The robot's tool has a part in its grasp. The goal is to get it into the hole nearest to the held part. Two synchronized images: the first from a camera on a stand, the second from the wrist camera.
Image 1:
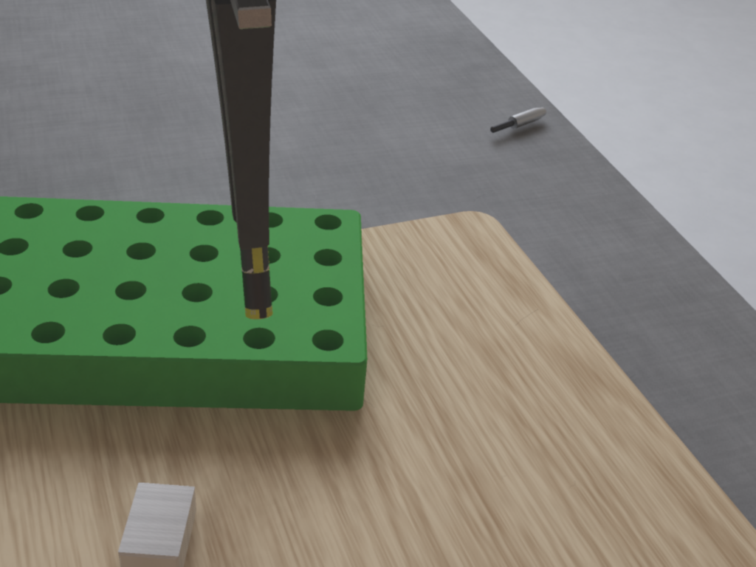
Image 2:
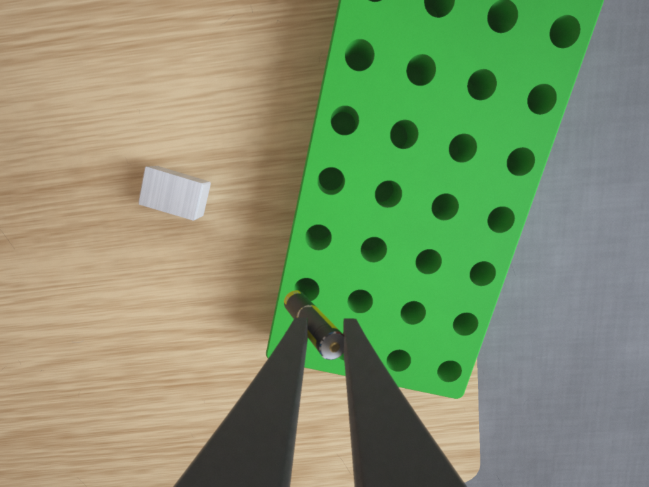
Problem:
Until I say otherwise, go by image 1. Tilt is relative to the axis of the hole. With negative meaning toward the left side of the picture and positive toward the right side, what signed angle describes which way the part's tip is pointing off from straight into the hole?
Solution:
+4°
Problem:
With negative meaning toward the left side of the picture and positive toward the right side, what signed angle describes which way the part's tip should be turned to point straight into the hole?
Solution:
-4°
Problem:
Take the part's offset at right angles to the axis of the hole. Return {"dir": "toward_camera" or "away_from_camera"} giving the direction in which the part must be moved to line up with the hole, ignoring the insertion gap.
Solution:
{"dir": "away_from_camera"}
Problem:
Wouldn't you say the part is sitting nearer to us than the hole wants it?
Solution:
Yes
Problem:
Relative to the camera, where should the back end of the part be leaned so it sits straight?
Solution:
Toward the camera
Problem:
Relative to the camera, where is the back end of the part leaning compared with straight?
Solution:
Away from the camera
